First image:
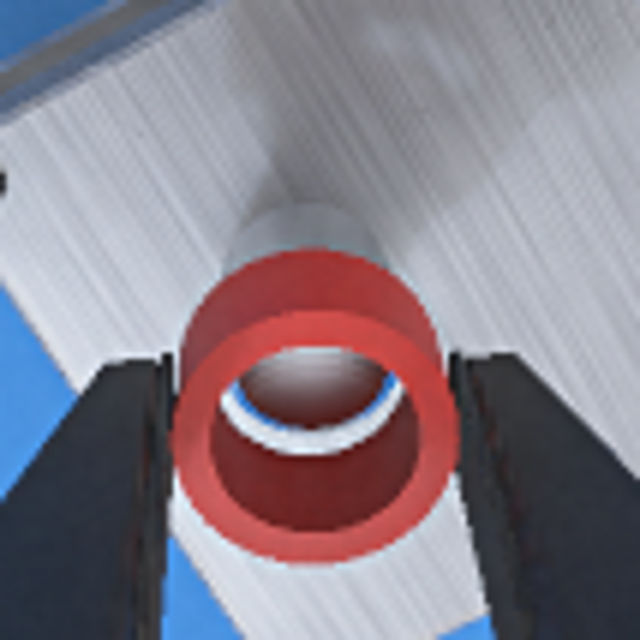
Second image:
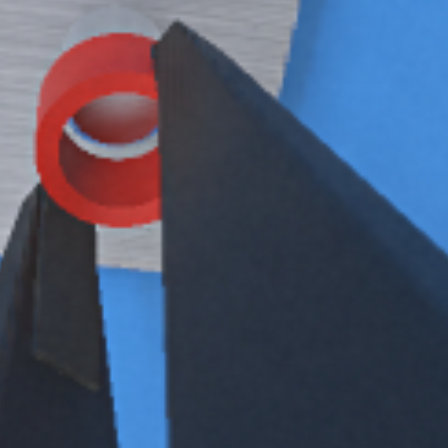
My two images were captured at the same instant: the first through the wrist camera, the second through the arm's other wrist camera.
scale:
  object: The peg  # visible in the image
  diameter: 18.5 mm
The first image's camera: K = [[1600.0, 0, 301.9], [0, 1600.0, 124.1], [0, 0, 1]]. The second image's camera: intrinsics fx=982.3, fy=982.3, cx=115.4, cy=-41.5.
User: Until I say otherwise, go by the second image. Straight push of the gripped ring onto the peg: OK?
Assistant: Yes. It's lined up and straight, so slide it straight on.
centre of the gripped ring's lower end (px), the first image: (309, 369)
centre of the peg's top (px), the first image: (312, 360)
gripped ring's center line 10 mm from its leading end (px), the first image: (313, 419)
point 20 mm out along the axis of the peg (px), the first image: (321, 466)
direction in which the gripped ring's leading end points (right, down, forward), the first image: [-0.03, -0.32, 0.95]
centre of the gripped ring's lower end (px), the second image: (119, 106)
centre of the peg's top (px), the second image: (117, 102)
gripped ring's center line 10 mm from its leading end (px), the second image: (121, 138)
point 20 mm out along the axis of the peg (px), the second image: (122, 167)
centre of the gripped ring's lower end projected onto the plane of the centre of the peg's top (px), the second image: (118, 101)
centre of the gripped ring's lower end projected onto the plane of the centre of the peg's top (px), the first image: (308, 360)
